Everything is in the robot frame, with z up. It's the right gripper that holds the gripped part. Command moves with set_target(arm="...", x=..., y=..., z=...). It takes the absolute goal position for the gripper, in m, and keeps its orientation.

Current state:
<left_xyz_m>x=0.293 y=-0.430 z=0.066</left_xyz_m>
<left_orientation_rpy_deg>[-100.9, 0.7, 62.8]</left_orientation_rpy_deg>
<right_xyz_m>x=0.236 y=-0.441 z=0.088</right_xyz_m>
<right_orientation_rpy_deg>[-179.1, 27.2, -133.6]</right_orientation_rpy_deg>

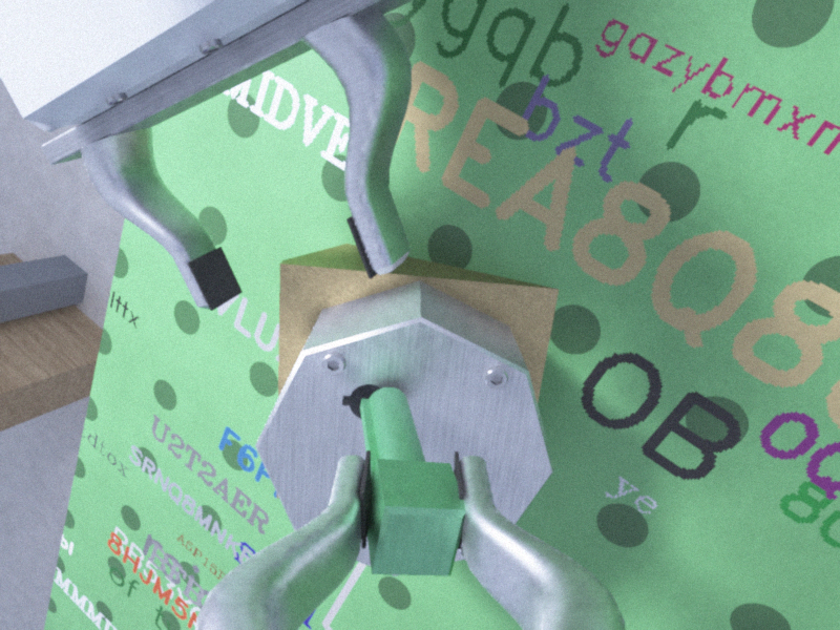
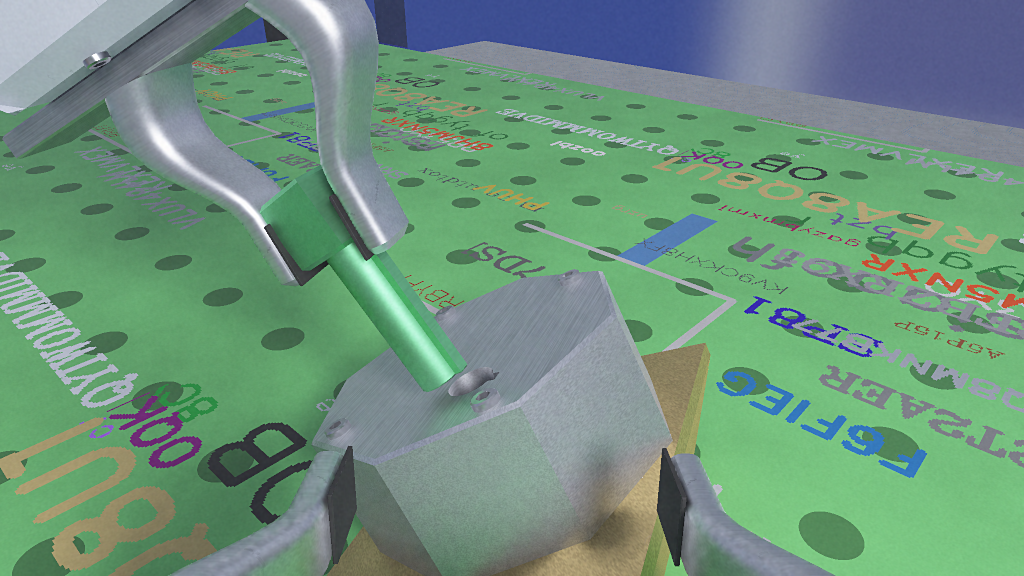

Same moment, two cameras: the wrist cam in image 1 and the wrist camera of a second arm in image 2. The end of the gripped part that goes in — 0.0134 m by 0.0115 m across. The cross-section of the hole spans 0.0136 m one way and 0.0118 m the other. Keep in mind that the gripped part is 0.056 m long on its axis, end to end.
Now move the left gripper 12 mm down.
set_target(arm="left", x=0.293, y=-0.430, z=0.054)
